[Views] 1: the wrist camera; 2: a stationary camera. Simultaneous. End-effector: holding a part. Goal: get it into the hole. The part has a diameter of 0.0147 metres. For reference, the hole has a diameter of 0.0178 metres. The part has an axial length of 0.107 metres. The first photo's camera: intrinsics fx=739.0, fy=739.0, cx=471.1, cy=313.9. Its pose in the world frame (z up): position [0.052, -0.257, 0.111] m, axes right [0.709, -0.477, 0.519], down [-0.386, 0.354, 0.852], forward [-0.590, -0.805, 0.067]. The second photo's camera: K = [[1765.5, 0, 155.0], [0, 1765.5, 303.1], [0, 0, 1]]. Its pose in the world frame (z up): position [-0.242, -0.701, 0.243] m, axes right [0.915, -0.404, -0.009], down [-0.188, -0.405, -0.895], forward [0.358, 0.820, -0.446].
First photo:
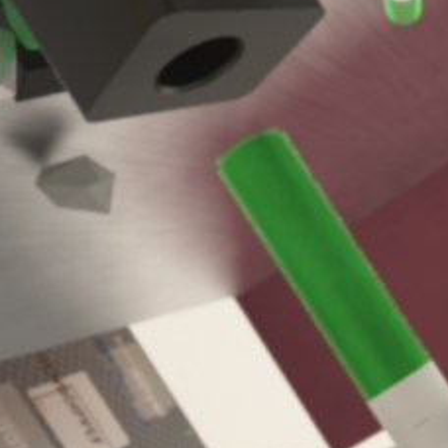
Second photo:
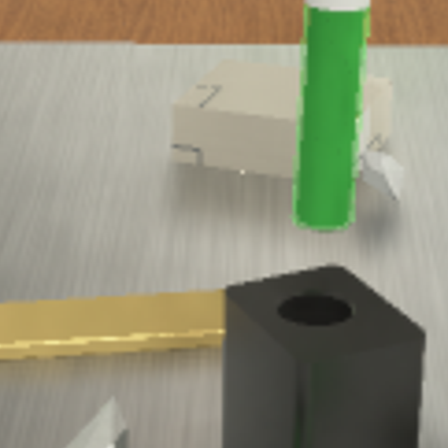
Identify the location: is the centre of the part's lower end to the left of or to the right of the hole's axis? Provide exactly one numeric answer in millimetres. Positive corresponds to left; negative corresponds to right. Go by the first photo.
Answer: 0.5
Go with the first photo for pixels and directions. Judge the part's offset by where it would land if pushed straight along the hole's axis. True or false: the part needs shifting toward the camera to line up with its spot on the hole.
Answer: False
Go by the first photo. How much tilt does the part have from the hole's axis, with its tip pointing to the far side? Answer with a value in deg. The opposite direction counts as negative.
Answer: 3
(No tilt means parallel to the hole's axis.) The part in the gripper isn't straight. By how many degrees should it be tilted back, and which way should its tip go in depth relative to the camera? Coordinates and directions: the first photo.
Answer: 3°, tip toward the camera
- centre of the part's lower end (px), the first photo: (248,147)
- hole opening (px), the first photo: (200,66)
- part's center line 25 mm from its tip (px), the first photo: (319,256)
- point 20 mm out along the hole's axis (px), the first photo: (255,153)
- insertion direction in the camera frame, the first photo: [-0.52, -0.85, -0.07]
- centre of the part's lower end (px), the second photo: (321,222)
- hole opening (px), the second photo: (315,307)
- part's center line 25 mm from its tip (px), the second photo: (328,122)
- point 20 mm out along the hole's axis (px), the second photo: (317,231)
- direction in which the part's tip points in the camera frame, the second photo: [-0.03, 0.92, 0.40]
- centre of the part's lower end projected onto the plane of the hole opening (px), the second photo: (319,297)
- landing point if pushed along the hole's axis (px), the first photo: (192,57)
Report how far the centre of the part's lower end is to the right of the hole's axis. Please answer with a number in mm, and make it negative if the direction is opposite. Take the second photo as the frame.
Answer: 0.9
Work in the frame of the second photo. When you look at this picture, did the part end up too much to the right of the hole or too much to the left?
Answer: right
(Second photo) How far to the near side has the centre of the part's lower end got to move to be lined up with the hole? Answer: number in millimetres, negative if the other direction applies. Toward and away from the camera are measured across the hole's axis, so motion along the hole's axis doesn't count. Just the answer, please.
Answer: 5.5
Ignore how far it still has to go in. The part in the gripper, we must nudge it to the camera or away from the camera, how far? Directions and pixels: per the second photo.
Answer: To the camera, 5.5 mm.
